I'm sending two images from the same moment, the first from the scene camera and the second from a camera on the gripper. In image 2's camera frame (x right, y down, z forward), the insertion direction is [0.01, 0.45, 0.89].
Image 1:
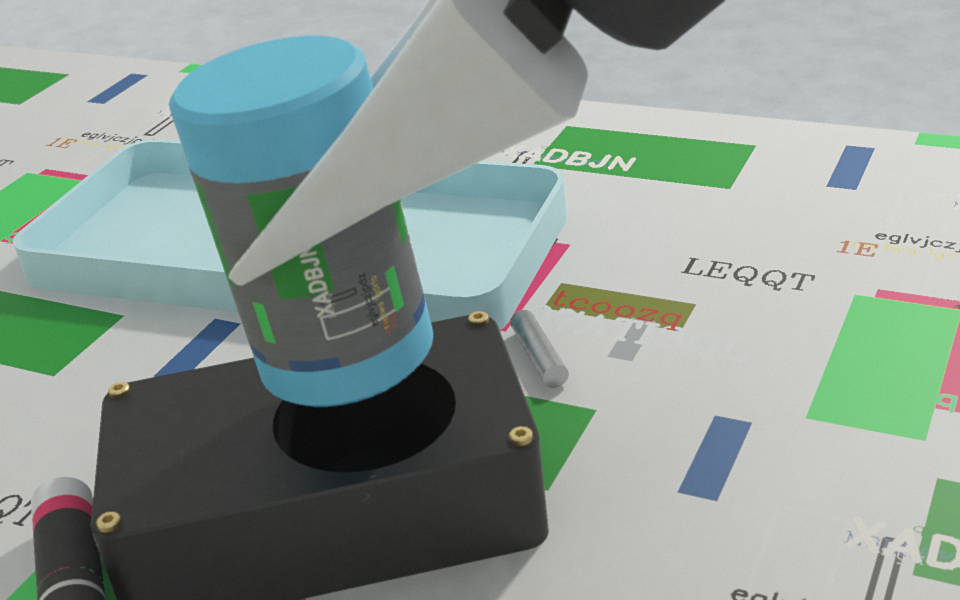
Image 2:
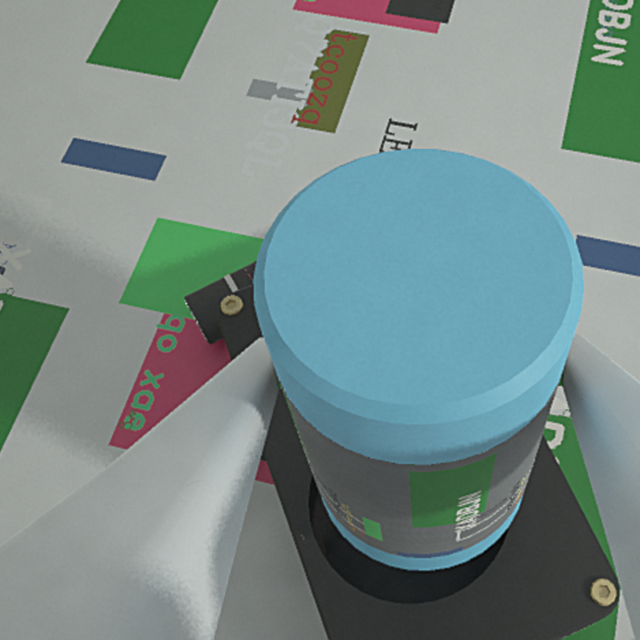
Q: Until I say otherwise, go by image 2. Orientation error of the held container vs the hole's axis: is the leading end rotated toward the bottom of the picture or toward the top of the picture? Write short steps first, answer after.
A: Leading end at [422, 467]
50 mm back along its center line: [420, 376]
If it were straight, that would be at [421, 395]
The difference has a component of 19.3 px toward the top of the picture
At about 4.86 px/mm, that's 19.3 / 4.86 = 4.0 mm
Its top leans asin(4.0 / 50) = 5° that way, so its leading end points toward the bottom of the picture
Answer: Down

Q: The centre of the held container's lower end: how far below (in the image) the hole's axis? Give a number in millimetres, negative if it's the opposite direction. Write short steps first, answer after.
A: Leading end at [422, 467], hole at [410, 496]
Gap along the axis ≈ 17.6 mm
Pushed straight in, it lands at [422, 485]
Its miss has a component of 11.1 px toward the top of the picture
Scale that way ≈ 3.73 px/mm
Offset = 11.1 / 3.73 = 3.0 mm
Answer: -3.0
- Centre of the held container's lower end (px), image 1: [348, 356]
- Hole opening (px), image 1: [364, 411]
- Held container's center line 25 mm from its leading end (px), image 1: [326, 283]
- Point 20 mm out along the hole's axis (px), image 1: [353, 356]
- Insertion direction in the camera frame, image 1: [0.11, 0.83, 0.54]
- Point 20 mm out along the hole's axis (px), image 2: [409, 476]
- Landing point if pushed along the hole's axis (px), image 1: [357, 404]
